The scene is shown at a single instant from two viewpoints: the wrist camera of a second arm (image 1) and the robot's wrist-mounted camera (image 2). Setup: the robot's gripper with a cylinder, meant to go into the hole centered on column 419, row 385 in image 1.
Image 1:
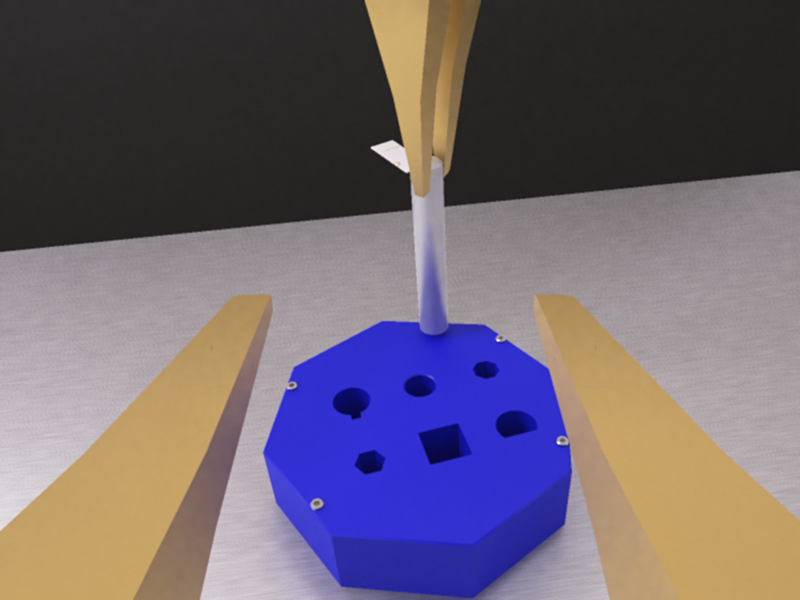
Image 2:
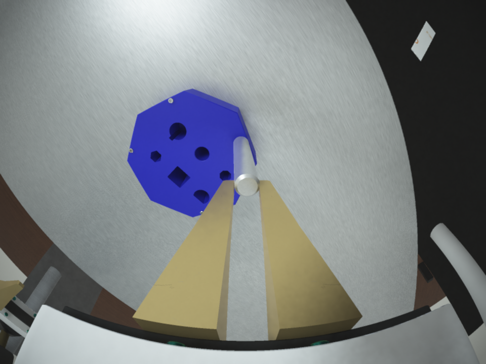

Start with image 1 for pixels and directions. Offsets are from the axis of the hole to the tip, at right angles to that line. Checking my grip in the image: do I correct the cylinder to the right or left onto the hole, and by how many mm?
Left, 8.6 mm
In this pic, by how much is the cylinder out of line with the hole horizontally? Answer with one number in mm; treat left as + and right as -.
-8.6 mm
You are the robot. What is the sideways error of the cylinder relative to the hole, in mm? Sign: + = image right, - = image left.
+8.6 mm
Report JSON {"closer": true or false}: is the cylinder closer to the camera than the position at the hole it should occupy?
{"closer": false}
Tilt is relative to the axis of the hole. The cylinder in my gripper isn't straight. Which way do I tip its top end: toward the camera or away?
Toward the camera.
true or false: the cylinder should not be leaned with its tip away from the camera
false
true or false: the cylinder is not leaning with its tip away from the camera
true
